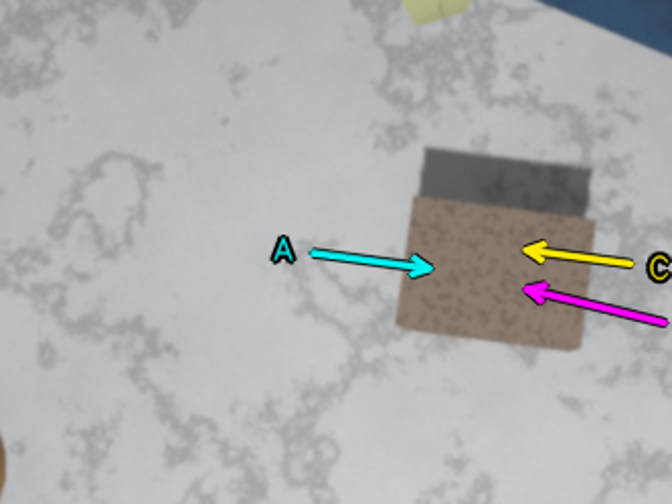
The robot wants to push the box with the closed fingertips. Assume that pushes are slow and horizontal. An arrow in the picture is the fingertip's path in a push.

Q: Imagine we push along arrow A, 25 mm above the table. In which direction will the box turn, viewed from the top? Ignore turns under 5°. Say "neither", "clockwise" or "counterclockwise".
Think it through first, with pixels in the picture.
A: The push goes from [313, 253] to [429, 268].
In the picture, it goes mostly right.
The center of mass is at [495, 278].
The push's line passes through the center of mass.
Pushing right, through the center of mass, slides it with almost no turn.
Answer: neither
